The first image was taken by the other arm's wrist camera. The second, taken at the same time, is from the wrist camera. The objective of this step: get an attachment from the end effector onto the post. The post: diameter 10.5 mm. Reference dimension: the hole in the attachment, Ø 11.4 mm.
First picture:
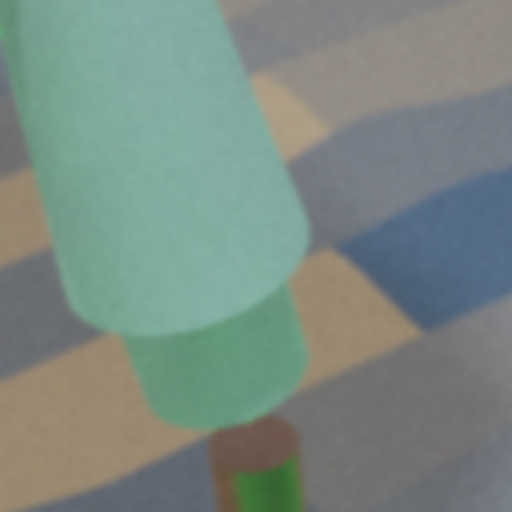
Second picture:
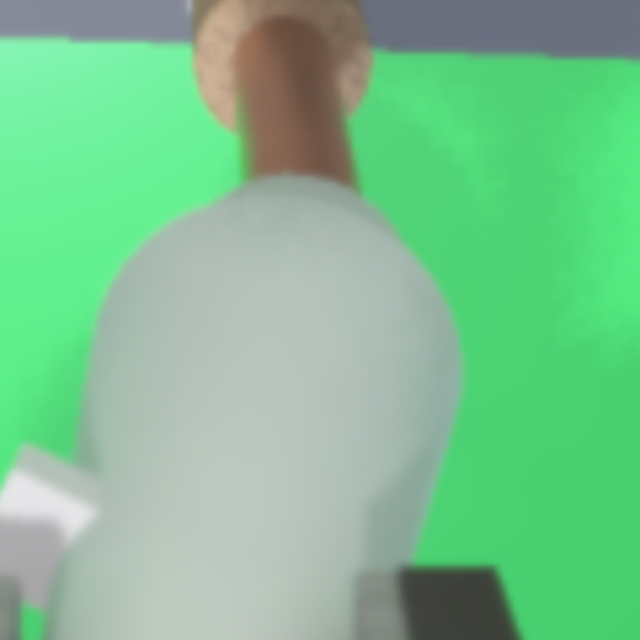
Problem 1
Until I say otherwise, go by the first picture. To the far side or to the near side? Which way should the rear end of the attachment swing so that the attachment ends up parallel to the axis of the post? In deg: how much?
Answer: far side, 0.7°

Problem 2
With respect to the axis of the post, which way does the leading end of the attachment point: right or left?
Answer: right

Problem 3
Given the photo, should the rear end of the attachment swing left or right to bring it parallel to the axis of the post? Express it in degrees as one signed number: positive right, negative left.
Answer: 8.6
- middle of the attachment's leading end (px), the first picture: (226, 374)
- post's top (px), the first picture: (253, 443)
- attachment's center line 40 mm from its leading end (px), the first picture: (121, 62)
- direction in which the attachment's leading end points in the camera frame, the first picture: [0.19, 0.74, 0.64]
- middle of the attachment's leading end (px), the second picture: (293, 287)
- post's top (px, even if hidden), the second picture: (308, 243)
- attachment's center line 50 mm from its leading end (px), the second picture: (219, 605)
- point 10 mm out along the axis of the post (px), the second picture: (315, 295)
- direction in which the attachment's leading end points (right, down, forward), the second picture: [0.12, -0.36, 0.93]
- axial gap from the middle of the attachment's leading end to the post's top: 10.4 mm
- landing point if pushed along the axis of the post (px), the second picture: (287, 234)
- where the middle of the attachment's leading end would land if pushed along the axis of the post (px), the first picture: (236, 446)

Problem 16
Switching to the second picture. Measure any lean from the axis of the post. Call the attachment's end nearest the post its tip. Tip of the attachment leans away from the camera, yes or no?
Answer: Yes

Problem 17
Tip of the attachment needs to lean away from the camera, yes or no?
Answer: No
